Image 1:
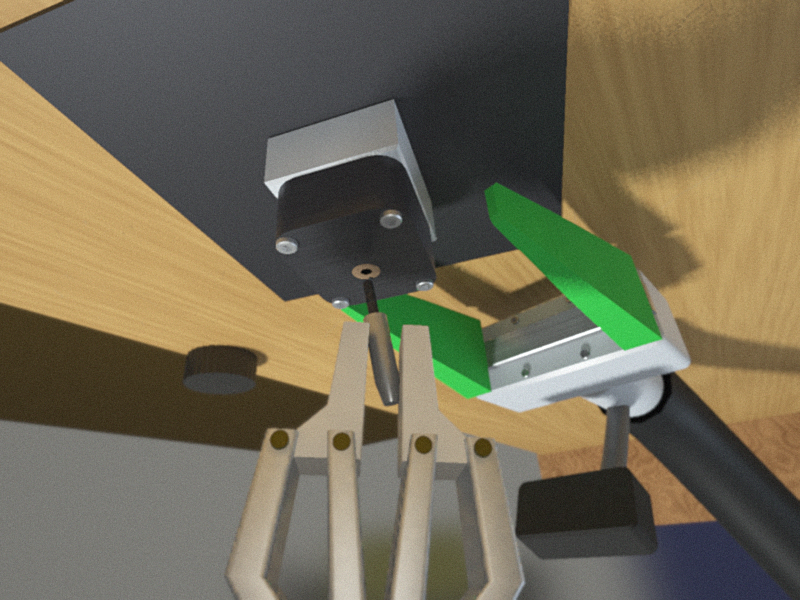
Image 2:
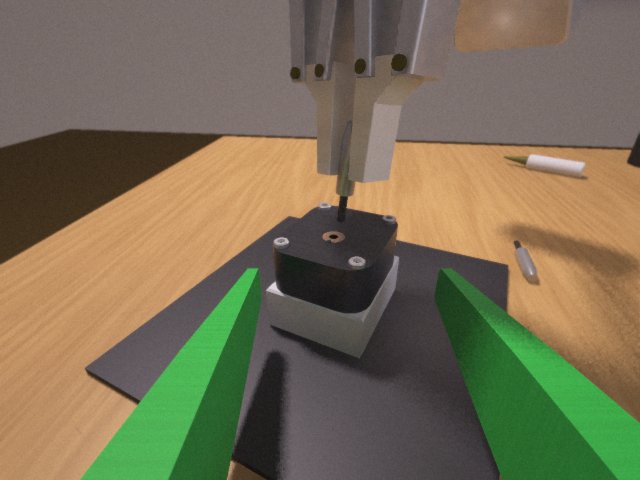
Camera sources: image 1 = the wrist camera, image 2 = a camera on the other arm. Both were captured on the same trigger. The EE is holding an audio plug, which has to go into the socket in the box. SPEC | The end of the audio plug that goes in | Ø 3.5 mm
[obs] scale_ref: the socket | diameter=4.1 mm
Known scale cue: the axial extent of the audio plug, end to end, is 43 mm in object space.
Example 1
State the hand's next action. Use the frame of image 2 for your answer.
Tilt the audio plug's rear end 5° left and 5° to the far side, pivoting on its leading end. Shift the audio plug 3 mm left and 3 mm to the near side. Then push it straight in.
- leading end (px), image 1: (367, 281)
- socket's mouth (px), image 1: (366, 271)
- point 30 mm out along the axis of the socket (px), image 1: (370, 350)
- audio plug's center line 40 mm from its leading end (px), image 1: (390, 394)
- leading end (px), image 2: (340, 221)
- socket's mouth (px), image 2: (333, 236)
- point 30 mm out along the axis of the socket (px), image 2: (334, 171)
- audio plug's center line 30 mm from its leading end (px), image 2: (349, 155)
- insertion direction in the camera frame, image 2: [0.00, 0.87, 0.49]
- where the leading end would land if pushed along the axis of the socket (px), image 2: (340, 234)
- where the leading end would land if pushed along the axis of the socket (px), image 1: (366, 265)
